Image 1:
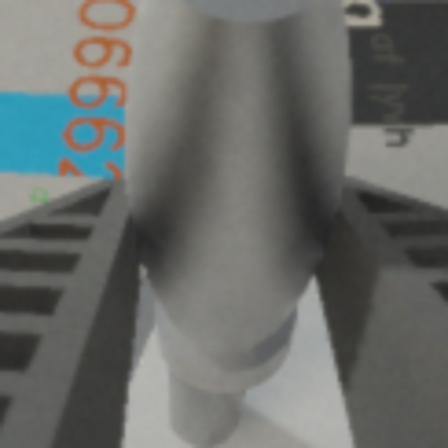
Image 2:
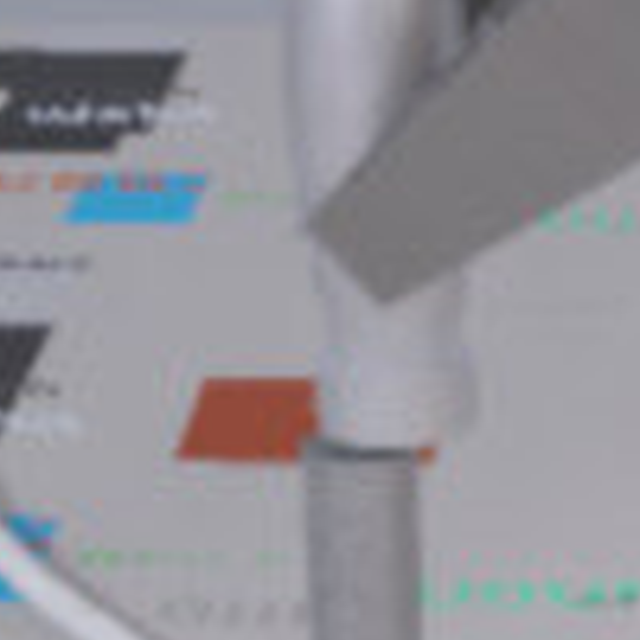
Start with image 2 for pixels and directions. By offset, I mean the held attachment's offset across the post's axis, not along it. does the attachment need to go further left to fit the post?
yes
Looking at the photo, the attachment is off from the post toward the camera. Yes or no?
No
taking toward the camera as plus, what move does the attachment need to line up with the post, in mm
+1.0 mm
